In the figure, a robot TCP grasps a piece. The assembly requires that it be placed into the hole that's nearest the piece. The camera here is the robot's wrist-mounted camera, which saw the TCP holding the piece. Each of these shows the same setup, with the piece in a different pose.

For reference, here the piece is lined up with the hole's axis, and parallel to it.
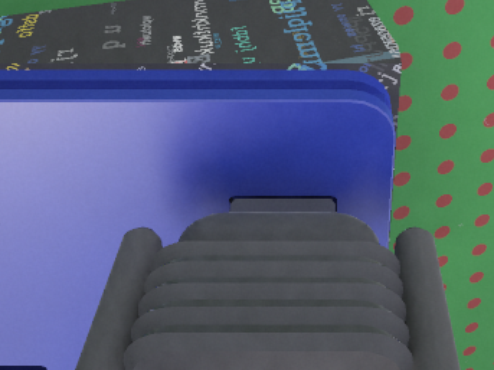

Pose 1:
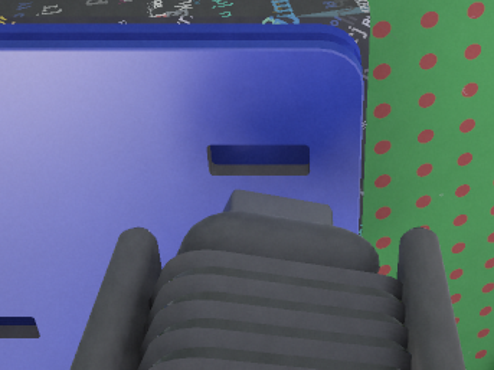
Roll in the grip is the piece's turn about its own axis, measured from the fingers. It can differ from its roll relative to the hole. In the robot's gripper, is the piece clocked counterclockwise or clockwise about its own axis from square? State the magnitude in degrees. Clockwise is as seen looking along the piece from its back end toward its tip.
clockwise, 21°

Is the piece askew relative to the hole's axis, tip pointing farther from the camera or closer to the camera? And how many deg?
closer, 9°

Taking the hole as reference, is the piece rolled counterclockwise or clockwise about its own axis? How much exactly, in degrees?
clockwise, 20°
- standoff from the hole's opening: 10 mm

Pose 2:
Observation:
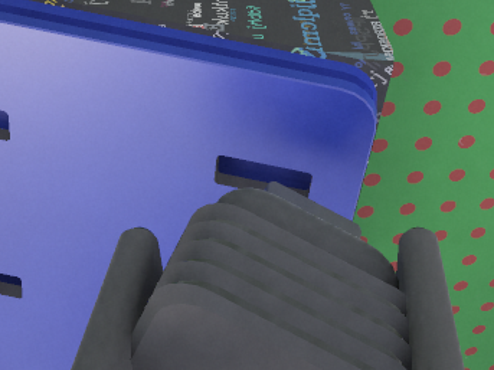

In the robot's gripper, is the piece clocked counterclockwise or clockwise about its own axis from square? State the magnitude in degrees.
clockwise, 25°

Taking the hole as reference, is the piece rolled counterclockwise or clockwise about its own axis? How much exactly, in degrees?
clockwise, 15°
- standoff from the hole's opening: 12 mm

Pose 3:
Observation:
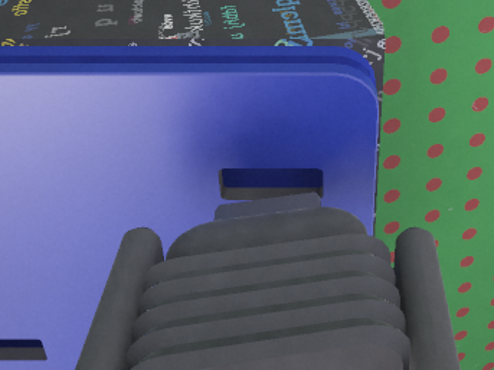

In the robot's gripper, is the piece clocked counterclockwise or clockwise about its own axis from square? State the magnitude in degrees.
counterclockwise, 4°

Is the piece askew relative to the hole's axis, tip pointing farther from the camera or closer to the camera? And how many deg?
closer, 2°

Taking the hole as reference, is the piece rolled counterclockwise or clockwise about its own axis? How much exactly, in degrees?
counterclockwise, 4°
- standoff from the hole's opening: 5 mm

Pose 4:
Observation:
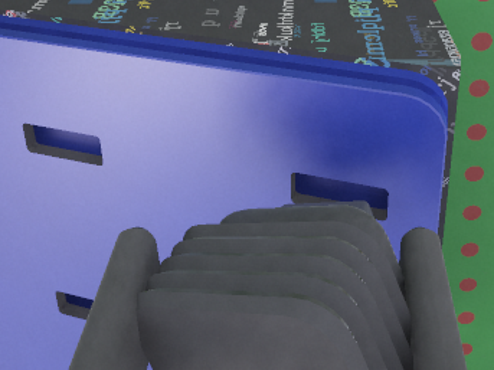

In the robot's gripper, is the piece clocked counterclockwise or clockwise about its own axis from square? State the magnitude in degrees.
counterclockwise, 23°

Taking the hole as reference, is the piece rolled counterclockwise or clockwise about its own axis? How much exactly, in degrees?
counterclockwise, 23°
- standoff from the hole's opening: 10 mm

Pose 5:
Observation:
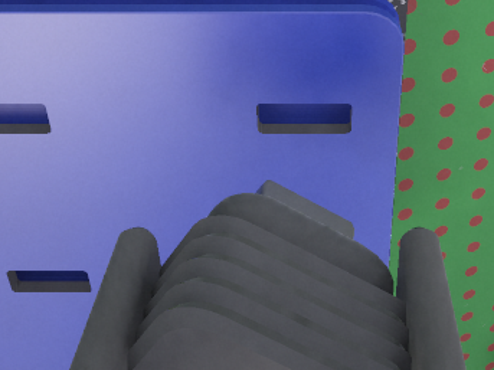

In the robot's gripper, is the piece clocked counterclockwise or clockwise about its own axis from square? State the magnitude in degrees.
clockwise, 30°

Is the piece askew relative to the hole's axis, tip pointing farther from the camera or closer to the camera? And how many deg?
closer, 4°

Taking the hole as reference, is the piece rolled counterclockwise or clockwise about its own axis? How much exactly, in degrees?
clockwise, 30°
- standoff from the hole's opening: 22 mm

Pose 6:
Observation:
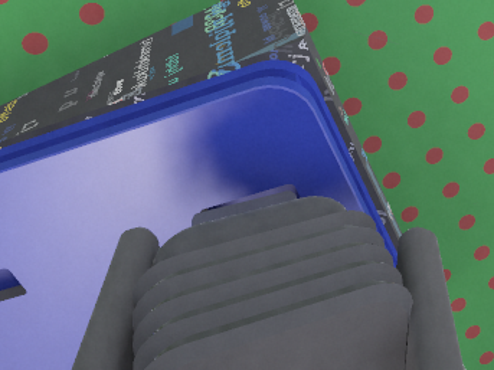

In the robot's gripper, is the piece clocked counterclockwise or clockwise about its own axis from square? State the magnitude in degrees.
0°

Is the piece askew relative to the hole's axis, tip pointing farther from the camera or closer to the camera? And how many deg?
farther, 4°

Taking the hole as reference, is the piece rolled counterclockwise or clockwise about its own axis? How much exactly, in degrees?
clockwise, 22°
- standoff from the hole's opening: 4 mm
